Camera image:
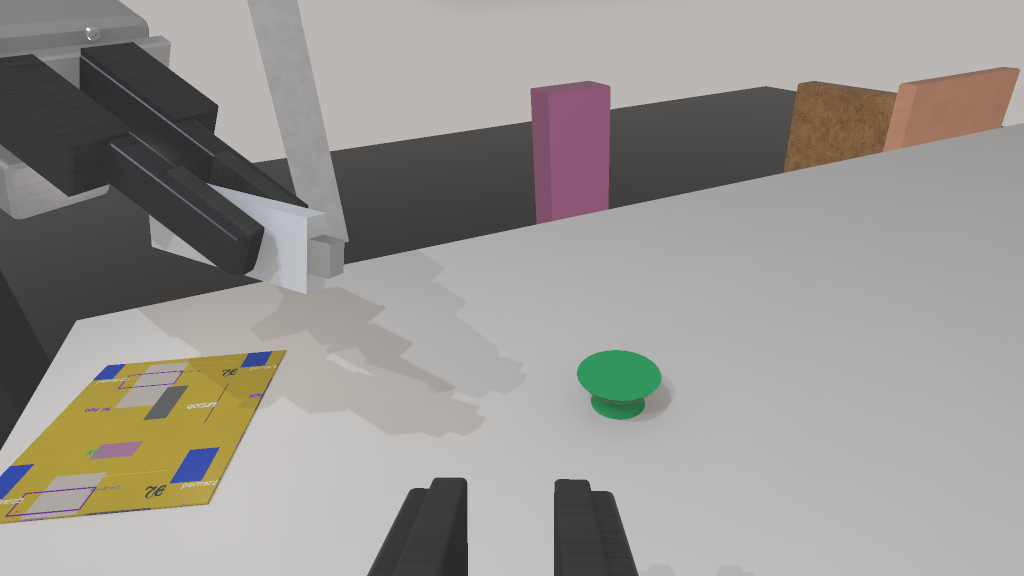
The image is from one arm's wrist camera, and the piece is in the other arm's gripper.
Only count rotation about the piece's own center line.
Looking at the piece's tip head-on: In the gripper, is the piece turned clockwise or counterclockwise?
clockwise
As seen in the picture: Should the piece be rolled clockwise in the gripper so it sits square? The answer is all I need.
no
